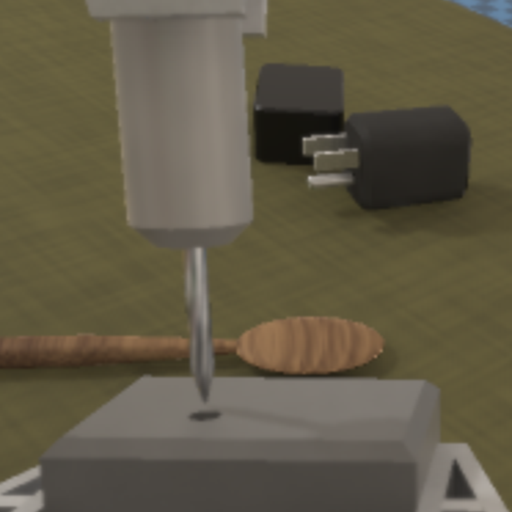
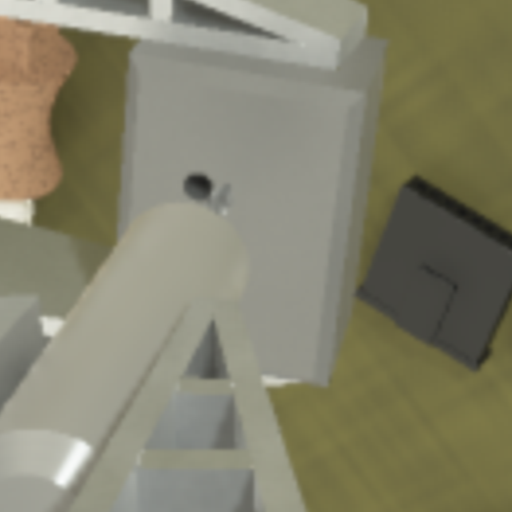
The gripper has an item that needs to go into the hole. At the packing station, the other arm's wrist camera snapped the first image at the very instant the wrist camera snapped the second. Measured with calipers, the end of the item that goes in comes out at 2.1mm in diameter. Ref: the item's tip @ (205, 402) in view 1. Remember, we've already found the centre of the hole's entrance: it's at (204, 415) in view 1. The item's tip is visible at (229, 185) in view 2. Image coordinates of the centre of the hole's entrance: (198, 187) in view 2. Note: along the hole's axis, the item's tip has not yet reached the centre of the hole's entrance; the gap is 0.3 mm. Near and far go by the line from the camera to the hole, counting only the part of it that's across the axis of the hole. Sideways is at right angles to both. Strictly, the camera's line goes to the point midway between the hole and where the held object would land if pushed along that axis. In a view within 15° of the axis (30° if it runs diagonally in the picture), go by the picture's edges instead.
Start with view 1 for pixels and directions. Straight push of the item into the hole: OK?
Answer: No. Move the item 3.1 mm towards the camera. Then slide it straight in.
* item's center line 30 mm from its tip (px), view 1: (181, 79)
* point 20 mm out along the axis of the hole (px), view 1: (192, 199)
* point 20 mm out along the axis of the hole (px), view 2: (140, 280)
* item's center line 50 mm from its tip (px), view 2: (62, 473)
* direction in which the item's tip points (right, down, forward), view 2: [0.06, -0.37, 0.93]
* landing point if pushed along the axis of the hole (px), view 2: (229, 184)
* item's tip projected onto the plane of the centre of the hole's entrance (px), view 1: (205, 406)
